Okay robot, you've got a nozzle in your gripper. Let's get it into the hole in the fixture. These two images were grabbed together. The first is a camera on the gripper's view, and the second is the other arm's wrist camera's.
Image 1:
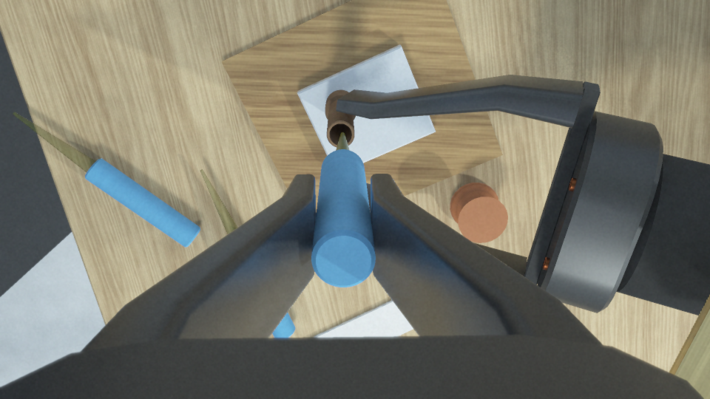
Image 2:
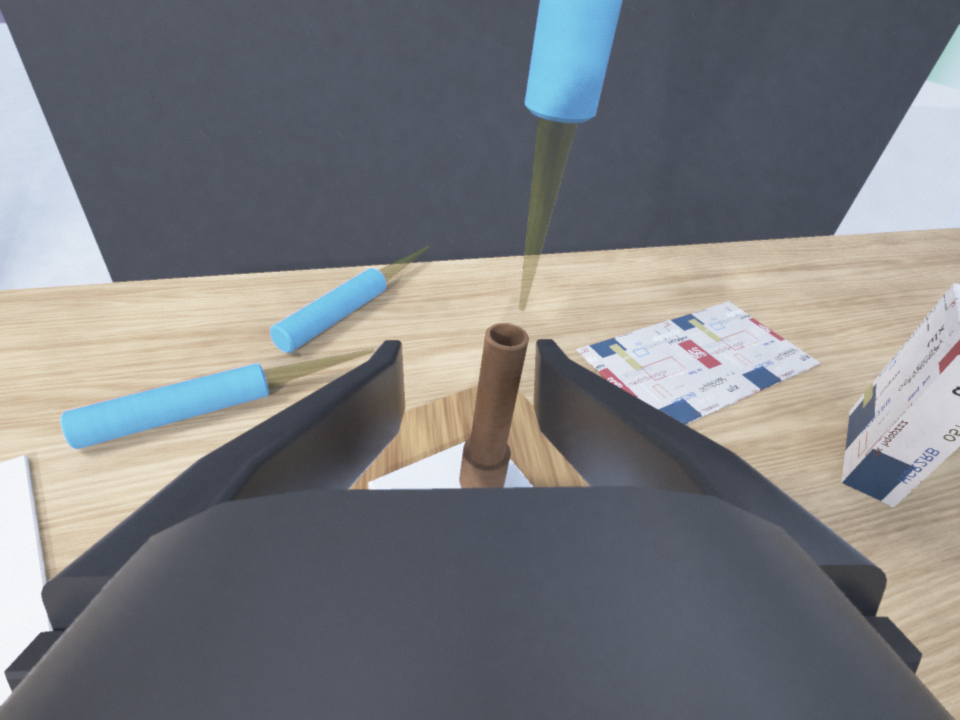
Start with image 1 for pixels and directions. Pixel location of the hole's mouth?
x=340, y=134
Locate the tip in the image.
x=342, y=134
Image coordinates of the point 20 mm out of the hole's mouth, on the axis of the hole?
x=340, y=147
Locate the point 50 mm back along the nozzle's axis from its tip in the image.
x=342, y=171
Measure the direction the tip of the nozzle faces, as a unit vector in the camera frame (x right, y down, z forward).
[-0.02, -0.35, 0.94]
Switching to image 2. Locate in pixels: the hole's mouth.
x=507, y=335
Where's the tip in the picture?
x=521, y=309
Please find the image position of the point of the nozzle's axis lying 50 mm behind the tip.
x=561, y=99
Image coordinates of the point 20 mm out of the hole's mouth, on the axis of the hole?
x=518, y=270
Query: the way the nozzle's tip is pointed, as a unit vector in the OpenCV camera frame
[-0.10, 0.76, 0.65]
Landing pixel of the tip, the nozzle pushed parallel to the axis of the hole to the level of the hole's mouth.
x=516, y=336
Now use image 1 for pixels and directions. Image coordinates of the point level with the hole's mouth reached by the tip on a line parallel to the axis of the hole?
x=342, y=129
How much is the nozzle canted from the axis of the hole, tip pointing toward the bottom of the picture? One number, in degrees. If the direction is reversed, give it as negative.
0
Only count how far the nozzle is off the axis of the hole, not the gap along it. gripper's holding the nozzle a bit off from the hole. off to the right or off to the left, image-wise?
to the right
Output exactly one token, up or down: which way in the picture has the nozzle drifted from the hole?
up
